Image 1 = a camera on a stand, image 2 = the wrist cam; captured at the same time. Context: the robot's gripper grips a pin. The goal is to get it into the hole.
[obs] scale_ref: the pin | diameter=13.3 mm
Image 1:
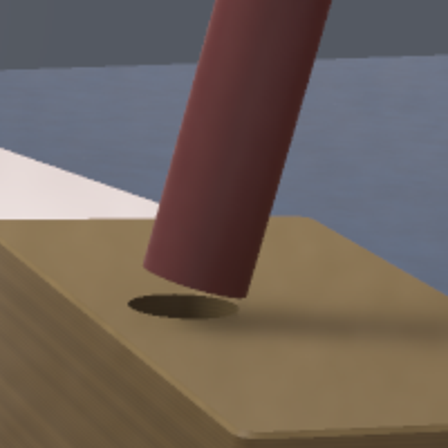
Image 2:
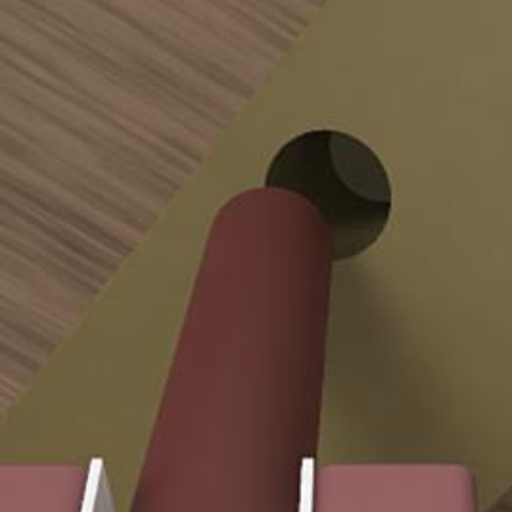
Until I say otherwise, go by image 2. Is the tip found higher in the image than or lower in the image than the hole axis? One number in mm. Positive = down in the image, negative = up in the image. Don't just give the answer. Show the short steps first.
Tip at (271, 247), hole at (327, 196)
Gap along the axis ≈ 4.8 mm
Pushed straight in, it lands at (281, 237)
Its miss has a component of 42.6 px down in the image
Scale that way ≈ 9.21 px/mm
Offset = 42.6 / 9.21 = 4.6 mm
So: 4.6
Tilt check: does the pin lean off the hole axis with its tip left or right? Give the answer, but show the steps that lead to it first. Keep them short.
Tip at (271, 247)
30 mm back along its center line: (246, 383)
If it were straight, that would be at (185, 323)
The difference has a component of 55.4 px right
At about 11.18 px/mm, that's 55.4 / 11.18 = 5.0 mm
Its tail end leans asin(5.0 / 30) = 10° that way, so its tip points left
So: Left
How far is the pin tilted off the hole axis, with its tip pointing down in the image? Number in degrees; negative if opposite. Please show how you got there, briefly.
Tip at (271, 247)
30 mm back along its center line: (246, 383)
If it were straight, that would be at (185, 323)
The difference has a component of 60.3 px down in the image
At about 11.12 px/mm, that's 60.3 / 11.12 = 5.4 mm
Its tail end leans asin(5.4 / 30) = 10° that way, so its tip points up in the image
So: -10
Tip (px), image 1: (194, 280)
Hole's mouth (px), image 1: (183, 306)
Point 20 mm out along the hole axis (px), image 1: (188, 145)
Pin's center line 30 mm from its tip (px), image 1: (262, 39)
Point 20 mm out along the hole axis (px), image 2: (283, 235)
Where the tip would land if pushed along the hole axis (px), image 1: (193, 318)
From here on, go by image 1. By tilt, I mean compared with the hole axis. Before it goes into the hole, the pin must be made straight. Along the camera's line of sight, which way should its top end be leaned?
Toward the camera
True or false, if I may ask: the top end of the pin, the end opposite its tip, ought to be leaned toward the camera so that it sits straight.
True
